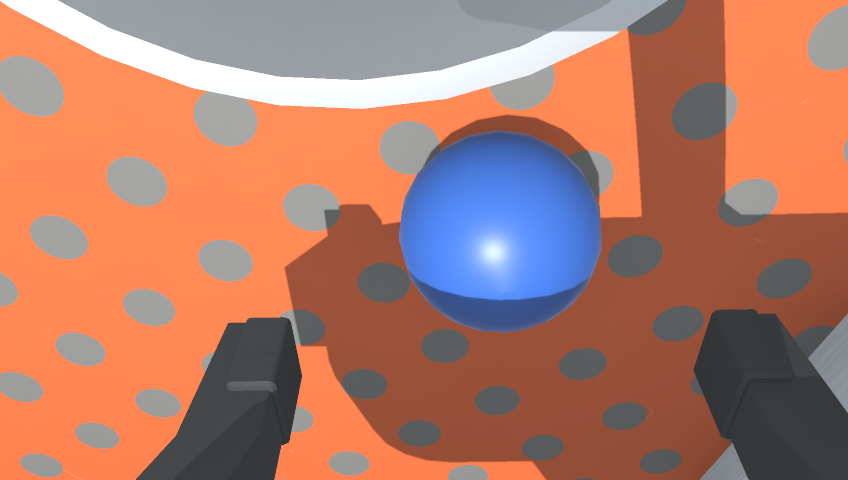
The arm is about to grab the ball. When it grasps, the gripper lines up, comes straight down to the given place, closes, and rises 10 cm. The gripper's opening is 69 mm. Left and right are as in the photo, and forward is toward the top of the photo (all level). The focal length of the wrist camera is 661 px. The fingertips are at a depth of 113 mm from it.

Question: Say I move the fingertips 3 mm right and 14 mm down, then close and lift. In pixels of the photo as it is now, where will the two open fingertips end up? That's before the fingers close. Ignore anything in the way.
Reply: [326, 292] and [694, 285]

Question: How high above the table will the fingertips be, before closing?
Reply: 40 mm

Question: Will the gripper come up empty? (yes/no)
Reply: yes

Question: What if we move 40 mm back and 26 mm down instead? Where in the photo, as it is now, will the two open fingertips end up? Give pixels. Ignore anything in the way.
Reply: [333, 384] and [622, 380]

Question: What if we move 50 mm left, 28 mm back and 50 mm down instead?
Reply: [147, 280] and [414, 275]

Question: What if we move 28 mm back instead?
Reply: [313, 446] and [664, 442]

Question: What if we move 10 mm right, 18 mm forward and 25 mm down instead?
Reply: [359, 180] and [733, 172]

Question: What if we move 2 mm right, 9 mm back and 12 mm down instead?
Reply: [320, 335] and [677, 329]
